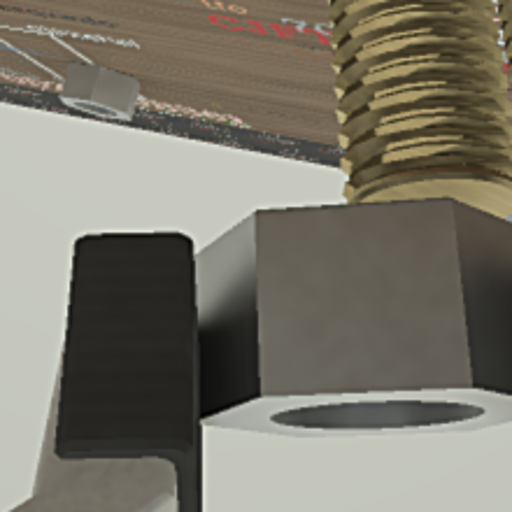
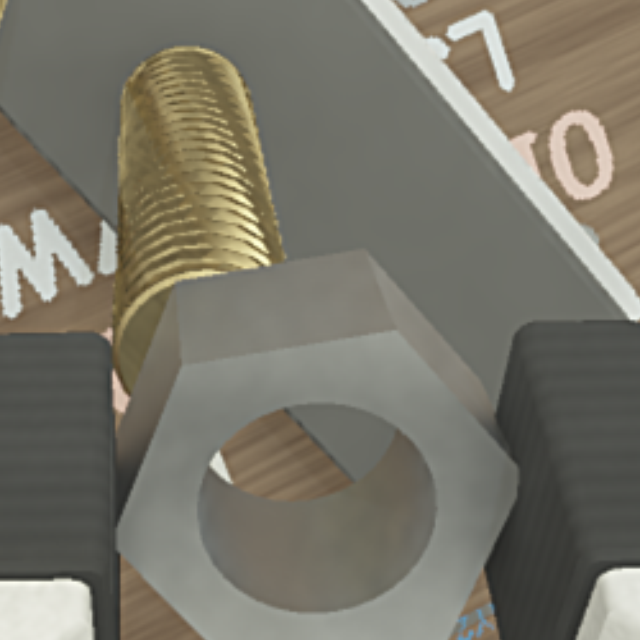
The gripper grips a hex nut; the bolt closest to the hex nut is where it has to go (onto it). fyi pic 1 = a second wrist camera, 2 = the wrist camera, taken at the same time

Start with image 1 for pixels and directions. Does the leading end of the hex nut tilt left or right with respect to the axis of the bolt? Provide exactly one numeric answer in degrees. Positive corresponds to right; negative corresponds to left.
1.0
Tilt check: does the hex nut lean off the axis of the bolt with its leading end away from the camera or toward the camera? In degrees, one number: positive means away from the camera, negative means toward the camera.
-3.5
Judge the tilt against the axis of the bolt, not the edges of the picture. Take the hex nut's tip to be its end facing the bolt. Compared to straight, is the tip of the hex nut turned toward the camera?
Yes
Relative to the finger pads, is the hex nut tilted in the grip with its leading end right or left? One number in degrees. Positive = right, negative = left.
0.0
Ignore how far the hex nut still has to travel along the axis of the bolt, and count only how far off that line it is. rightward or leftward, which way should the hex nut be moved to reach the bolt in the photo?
rightward
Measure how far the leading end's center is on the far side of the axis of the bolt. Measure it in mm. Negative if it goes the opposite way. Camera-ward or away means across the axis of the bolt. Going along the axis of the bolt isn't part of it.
-3.5
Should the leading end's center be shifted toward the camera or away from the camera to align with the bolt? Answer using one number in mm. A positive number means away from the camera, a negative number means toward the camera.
3.5
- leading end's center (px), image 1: (363, 244)
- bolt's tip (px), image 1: (435, 209)
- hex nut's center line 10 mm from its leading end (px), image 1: (373, 368)
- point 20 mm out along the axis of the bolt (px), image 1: (465, 452)
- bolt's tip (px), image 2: (206, 356)
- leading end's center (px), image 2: (294, 408)
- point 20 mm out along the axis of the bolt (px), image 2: (220, 516)
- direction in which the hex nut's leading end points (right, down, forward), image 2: [0.00, -0.25, 0.97]
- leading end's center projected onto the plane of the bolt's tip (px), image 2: (289, 381)
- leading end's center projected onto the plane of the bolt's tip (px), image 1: (359, 201)
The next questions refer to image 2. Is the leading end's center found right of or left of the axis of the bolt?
right
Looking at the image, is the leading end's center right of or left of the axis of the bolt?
right
